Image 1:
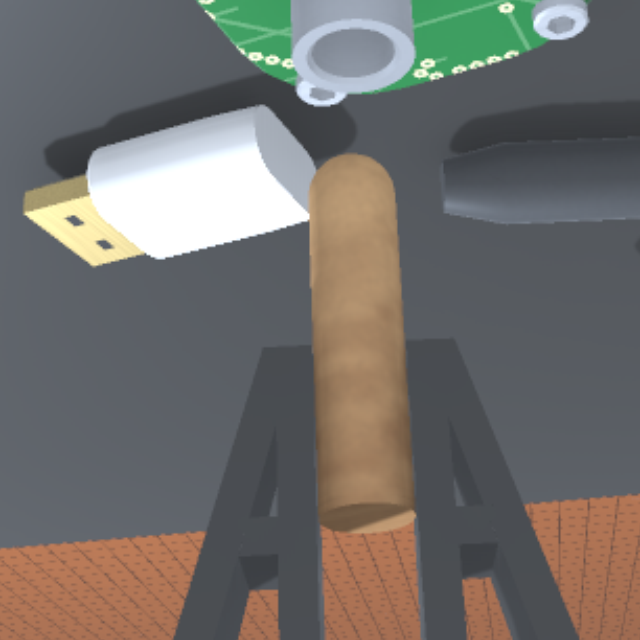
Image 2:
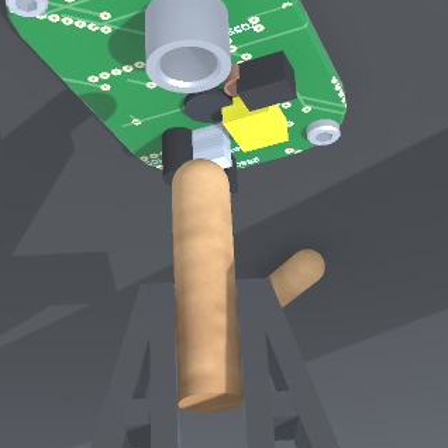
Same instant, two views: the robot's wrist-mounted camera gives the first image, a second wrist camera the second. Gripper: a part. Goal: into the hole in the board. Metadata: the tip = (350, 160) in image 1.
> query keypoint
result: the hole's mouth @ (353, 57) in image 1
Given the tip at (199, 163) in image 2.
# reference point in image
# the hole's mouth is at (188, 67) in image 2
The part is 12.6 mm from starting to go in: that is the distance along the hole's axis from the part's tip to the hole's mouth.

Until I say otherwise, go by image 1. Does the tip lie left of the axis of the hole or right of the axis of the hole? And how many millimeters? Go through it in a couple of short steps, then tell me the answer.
Tip at (350, 160), hole at (353, 57)
Gap along the axis ≈ 12.6 mm
Pushed straight in, it lands at (344, 38)
Its miss has a component of 8.7 px left
Scale that way ≈ 11.37 px/mm
Offset = 8.7 / 11.37 = 0.8 mm
Final answer: Left, 0.8 mm
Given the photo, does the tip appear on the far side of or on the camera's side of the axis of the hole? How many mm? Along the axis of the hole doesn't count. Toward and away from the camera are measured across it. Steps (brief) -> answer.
Image 1: tip at (350, 160), hole at (353, 57)
Image 2: tip at (199, 163), hole at (188, 67)
Let g be the gap along the axis, d the offset away from image 1's camera, and s the offset to the right in image 1
s ≈ -0.8 mm
In image 1 it looks 8.4 mm out along the axis: 0.81 g + 0.59 d = 8.4
In image 2 it looks 11.7 mm out along the axis: 0.79 g - 0.61 d + 0.01 s = 11.7
Solving: g = 12.5 mm, d = -3.0 mm
Final answer: Camera's side, 3.0 mm
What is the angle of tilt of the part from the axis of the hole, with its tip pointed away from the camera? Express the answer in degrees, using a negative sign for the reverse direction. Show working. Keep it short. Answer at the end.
If it were straight, the part would be seen about 58° from end-on
It's seen about 58° from end-on
Its tail end leans 58 - 58 = 0°
Final answer: 0
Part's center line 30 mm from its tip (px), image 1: (366, 508)
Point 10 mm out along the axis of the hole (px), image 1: (358, 152)
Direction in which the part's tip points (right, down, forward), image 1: [-0.06, -0.88, 0.46]
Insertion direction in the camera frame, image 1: [-0.06, -0.88, 0.46]
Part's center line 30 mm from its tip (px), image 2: (210, 396)
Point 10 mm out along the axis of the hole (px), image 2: (191, 133)
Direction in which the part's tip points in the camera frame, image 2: [-0.06, -0.88, 0.46]
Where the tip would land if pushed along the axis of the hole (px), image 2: (195, 80)
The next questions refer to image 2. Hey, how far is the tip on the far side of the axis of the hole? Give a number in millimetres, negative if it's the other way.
2.9
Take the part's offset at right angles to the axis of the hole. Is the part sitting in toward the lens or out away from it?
out
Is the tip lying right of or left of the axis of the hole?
Right
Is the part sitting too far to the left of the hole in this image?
No
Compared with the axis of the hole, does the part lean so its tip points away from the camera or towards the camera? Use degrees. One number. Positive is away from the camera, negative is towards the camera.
0
